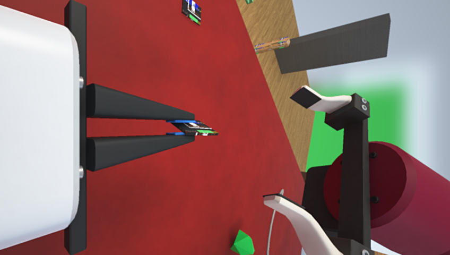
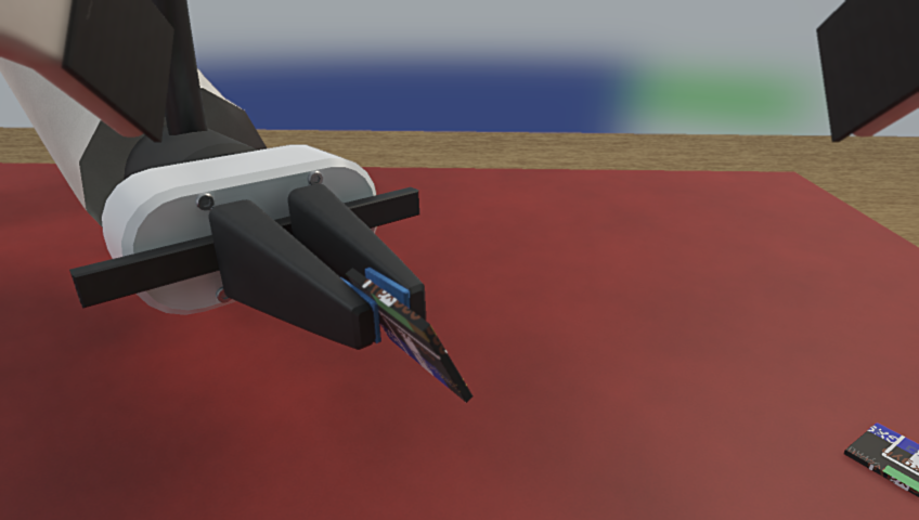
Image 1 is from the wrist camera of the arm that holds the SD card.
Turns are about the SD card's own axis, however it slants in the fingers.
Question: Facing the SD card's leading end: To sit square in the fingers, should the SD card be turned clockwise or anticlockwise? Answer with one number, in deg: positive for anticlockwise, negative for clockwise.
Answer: -25
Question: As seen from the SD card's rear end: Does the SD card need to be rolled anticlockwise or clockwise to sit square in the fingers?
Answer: Anticlockwise
